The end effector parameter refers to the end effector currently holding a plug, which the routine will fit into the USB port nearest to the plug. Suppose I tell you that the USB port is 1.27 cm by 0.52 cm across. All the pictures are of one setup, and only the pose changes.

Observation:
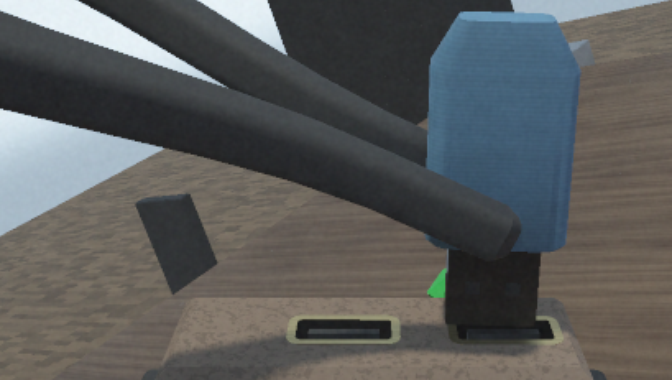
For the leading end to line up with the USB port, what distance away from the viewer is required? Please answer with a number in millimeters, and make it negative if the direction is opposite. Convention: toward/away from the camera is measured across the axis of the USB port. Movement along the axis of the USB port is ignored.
-1.5
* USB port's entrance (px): x=504, y=329
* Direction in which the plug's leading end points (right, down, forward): [-0.02, 0.95, 0.30]

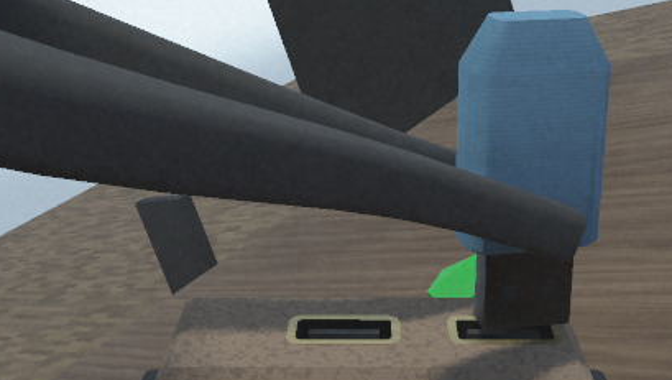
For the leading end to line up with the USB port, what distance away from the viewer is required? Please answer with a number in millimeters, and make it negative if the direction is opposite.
-1.3
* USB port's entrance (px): x=504, y=329
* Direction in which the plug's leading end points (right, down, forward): [0.00, 0.96, 0.28]

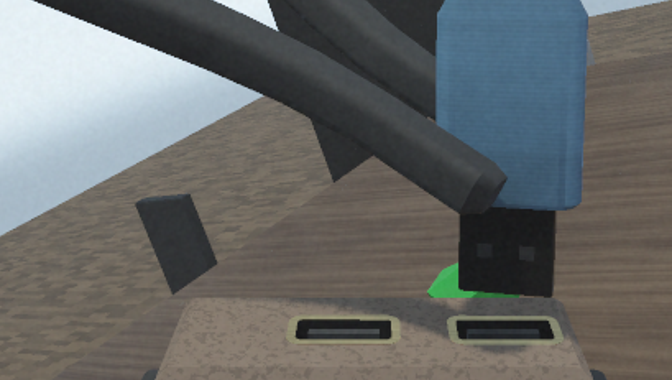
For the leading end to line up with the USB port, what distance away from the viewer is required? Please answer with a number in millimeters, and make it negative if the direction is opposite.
1.5
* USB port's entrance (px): x=504, y=329
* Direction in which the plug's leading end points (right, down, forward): [0.00, 0.98, 0.18]

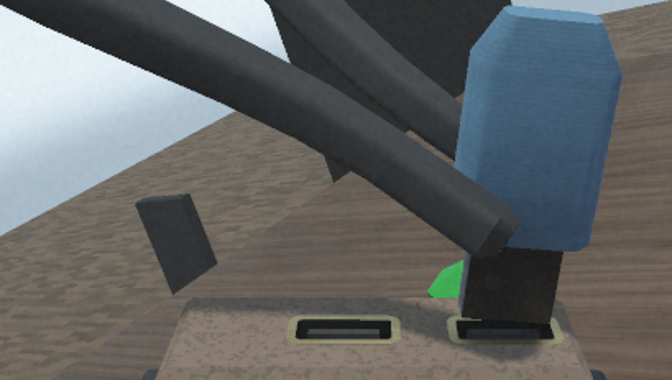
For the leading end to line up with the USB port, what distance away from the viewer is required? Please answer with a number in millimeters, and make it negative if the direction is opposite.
-1.8
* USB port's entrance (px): x=504, y=329
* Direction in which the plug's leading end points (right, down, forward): [-0.10, 0.94, 0.33]

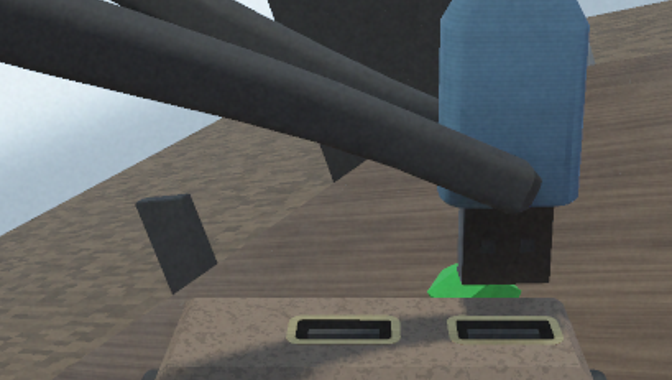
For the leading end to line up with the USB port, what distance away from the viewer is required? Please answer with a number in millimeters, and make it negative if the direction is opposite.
-4.6
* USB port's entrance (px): x=504, y=329
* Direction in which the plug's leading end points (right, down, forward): [0.00, 0.96, 0.28]

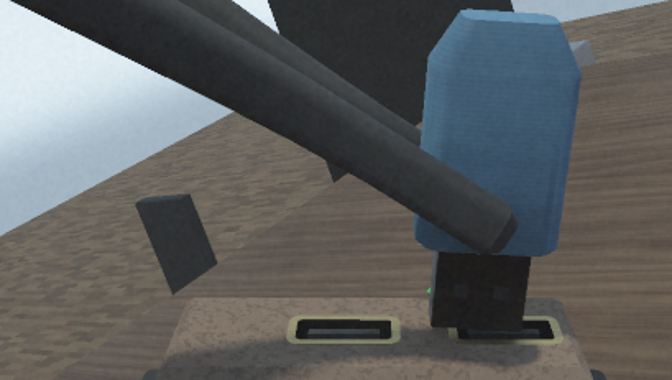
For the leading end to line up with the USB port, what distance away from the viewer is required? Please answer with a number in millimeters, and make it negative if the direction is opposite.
0.6
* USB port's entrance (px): x=504, y=329
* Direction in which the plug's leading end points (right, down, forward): [-0.07, 0.95, 0.31]

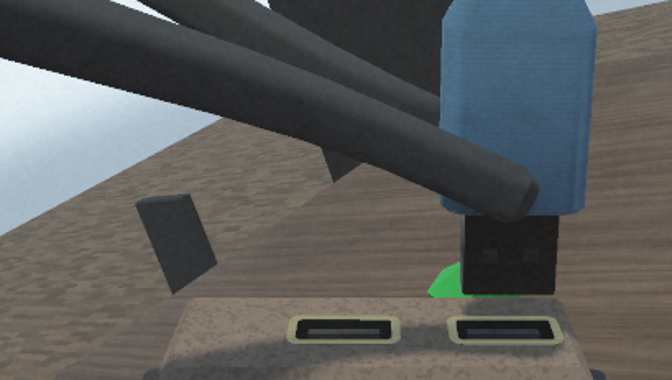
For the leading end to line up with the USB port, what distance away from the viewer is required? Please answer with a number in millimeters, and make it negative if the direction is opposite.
0.0
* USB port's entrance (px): x=504, y=329
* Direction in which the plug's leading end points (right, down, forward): [0.00, 0.96, 0.28]

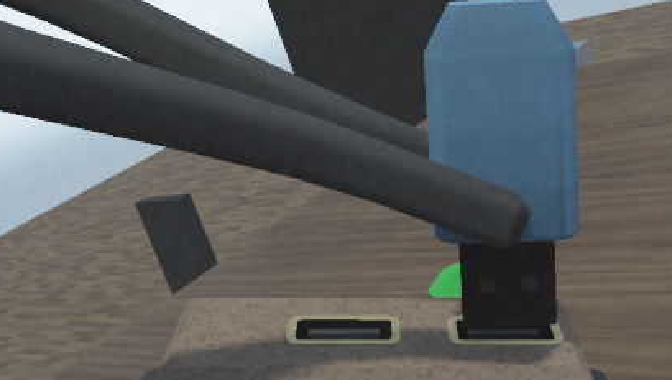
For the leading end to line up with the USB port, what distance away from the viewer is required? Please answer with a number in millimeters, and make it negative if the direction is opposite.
2.2
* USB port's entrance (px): x=504, y=329
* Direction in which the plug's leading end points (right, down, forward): [0.07, 0.98, 0.20]
